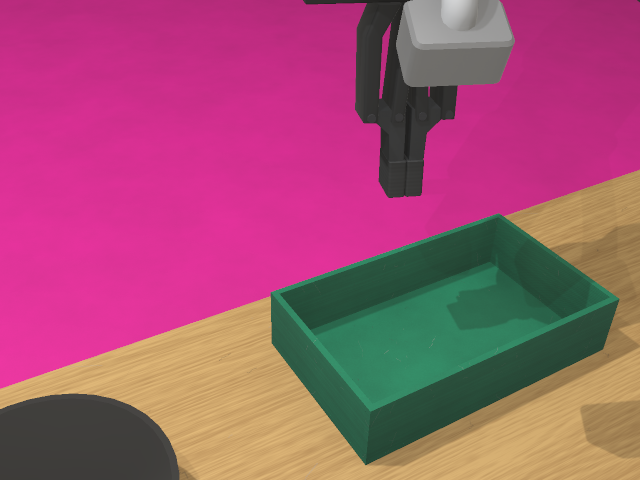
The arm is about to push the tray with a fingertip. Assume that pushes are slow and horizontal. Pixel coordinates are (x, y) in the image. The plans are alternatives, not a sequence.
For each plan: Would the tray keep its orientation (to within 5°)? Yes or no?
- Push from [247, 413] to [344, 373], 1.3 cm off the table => Yes
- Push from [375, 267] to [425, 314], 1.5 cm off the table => Yes
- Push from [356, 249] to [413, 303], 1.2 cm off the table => Yes
